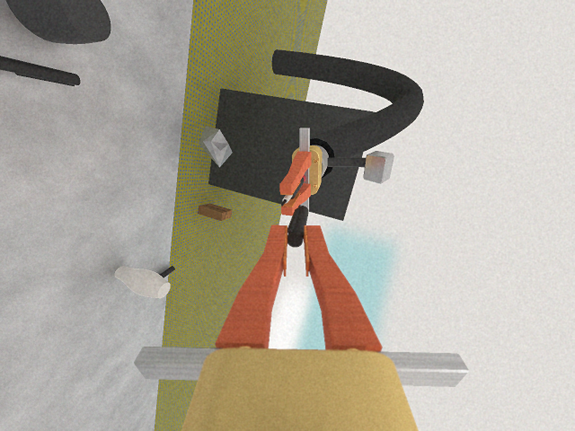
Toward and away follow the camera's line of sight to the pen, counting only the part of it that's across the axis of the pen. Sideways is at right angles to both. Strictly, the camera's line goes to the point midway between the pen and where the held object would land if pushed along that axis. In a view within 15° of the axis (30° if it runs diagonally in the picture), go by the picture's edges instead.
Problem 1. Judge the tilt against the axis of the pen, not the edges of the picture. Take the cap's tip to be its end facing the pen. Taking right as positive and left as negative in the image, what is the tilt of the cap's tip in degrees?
-2.5°
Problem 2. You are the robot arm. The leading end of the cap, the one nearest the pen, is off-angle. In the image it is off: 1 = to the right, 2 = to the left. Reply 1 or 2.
2
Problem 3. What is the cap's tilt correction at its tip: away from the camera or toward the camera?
The tip needs 11.8° toward the camera.
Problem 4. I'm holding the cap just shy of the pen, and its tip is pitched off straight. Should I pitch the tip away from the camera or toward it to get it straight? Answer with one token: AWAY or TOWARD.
TOWARD
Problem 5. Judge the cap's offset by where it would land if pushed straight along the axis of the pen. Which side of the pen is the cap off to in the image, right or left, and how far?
Right, 19 mm
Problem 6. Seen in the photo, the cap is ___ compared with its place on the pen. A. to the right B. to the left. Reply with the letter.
A
